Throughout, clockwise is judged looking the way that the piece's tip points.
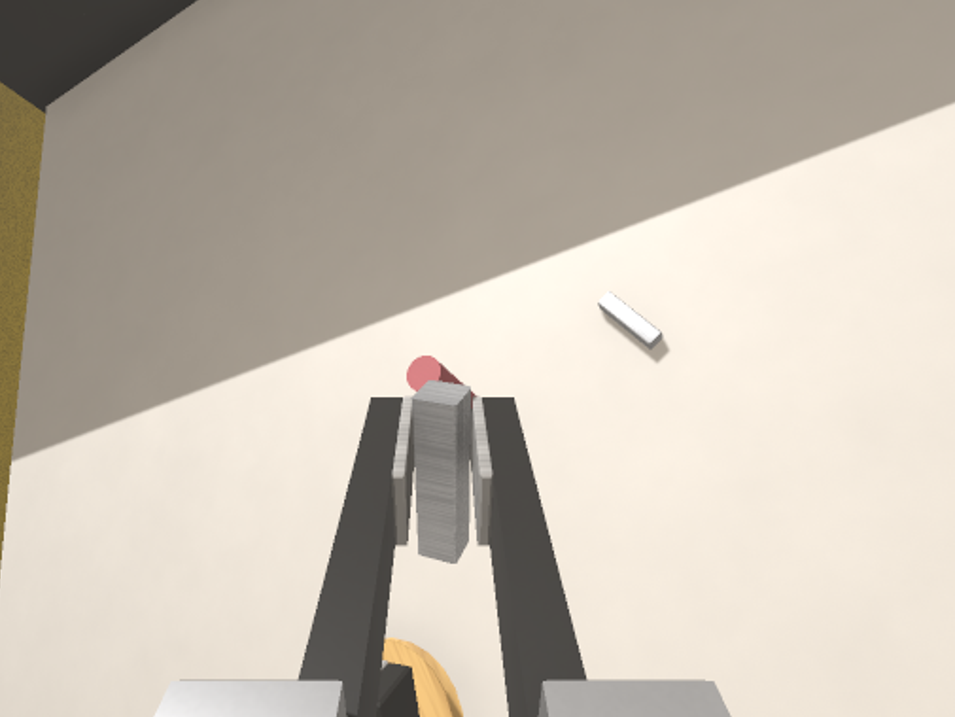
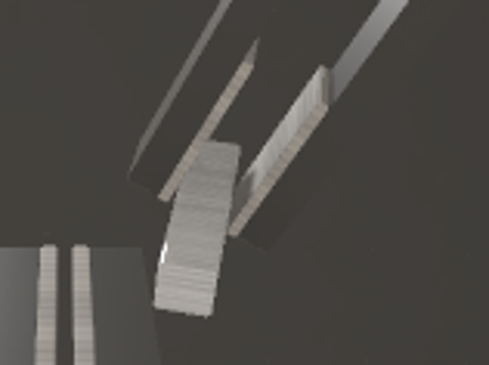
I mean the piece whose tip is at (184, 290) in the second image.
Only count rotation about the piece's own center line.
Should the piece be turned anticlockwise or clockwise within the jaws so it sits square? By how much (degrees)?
anticlockwise, 22°
